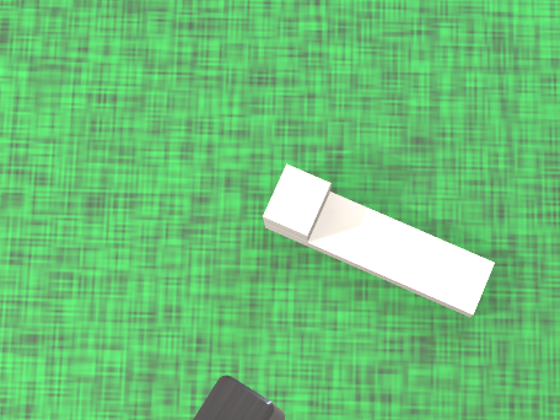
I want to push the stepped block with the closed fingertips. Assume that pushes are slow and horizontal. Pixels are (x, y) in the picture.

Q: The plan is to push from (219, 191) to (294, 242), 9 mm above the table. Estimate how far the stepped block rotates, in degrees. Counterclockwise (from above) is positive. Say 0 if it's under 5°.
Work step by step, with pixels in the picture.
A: In the picture, it goes mostly right.
The center of mass is at (357, 234).
The push's line passes below the center of mass.
Pushing right, below the center of mass, turns it counterclockwise.
Answer: 9
